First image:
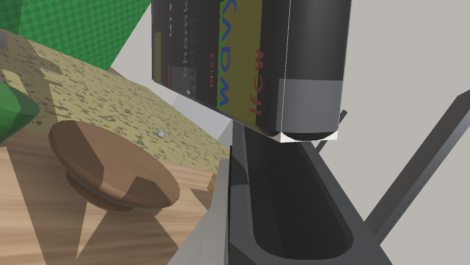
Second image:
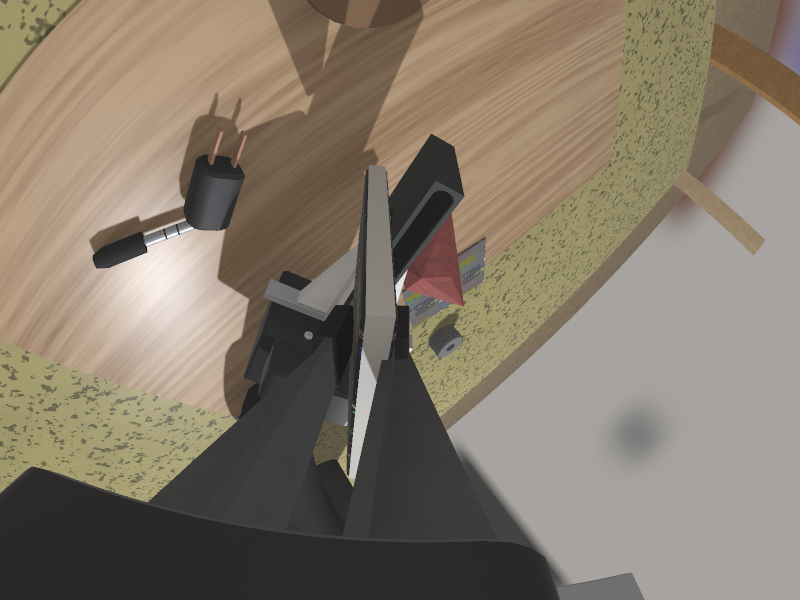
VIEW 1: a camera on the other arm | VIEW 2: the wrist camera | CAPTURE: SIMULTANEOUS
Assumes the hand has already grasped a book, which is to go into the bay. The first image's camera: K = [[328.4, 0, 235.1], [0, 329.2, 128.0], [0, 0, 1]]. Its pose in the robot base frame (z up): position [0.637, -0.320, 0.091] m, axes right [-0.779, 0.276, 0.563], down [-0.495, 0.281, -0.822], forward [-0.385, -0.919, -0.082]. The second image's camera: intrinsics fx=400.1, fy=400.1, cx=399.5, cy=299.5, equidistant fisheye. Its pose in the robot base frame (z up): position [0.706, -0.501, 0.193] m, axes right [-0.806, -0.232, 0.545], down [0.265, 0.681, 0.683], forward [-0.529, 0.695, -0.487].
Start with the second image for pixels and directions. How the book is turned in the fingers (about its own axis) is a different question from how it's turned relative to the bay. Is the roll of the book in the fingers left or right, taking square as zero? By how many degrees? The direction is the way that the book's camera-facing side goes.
9° right
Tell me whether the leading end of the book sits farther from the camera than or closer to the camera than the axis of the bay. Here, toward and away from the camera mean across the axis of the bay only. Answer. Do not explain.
Closer
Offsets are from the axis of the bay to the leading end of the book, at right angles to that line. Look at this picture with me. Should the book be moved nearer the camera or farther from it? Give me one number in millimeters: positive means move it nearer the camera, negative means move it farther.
-6.7 mm
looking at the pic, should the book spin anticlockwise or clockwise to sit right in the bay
clockwise
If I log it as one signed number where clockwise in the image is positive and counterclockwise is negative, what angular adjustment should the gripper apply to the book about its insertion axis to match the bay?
21°
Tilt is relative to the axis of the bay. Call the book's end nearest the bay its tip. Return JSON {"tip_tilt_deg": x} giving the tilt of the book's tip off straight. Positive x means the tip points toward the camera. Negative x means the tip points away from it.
{"tip_tilt_deg": -4}
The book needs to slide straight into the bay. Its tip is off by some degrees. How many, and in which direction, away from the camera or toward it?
4 degrees, away from the camera.
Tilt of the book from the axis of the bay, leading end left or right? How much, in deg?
4° left
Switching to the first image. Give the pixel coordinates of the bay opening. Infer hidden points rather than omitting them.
(265, 121)
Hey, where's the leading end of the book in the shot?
(196, 95)
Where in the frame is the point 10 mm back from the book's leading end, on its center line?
(197, 46)
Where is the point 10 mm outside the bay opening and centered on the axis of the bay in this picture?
(266, 74)
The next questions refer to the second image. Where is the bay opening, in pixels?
(394, 263)
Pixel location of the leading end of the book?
(366, 256)
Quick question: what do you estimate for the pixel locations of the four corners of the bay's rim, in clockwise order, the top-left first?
(436, 189), (455, 199), (363, 319), (348, 313)
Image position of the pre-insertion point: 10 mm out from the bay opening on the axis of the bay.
(394, 277)
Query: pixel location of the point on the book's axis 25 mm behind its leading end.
(365, 293)
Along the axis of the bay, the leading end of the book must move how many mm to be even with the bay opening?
5.5 mm
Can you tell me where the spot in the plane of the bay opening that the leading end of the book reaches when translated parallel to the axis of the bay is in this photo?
(367, 249)
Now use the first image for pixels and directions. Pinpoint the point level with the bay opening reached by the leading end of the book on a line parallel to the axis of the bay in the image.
(197, 120)
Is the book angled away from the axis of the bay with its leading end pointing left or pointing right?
Left
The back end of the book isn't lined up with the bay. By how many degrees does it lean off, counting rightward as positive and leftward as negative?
+2°
